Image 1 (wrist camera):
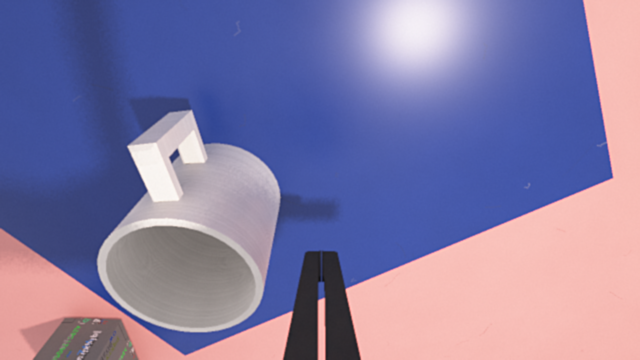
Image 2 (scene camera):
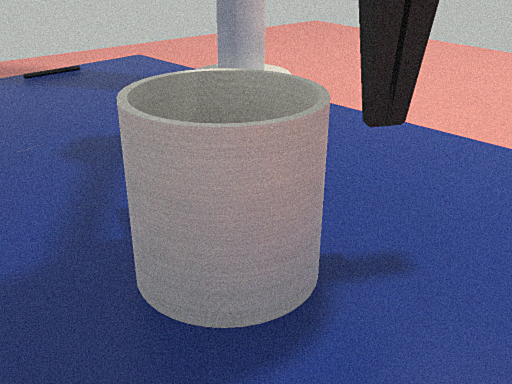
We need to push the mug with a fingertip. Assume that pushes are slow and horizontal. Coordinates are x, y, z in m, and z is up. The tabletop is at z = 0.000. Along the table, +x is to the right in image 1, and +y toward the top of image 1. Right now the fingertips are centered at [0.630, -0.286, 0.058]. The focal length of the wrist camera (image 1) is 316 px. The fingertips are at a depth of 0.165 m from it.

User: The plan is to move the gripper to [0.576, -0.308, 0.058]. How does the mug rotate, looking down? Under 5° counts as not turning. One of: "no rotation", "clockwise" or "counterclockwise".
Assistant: clockwise
